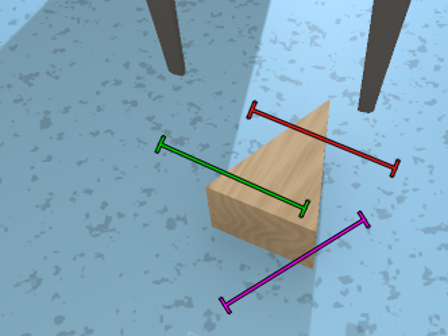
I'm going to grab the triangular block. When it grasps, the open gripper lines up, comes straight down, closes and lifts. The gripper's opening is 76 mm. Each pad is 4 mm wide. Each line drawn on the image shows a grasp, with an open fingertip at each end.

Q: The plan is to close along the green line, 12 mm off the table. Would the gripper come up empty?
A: Yes.
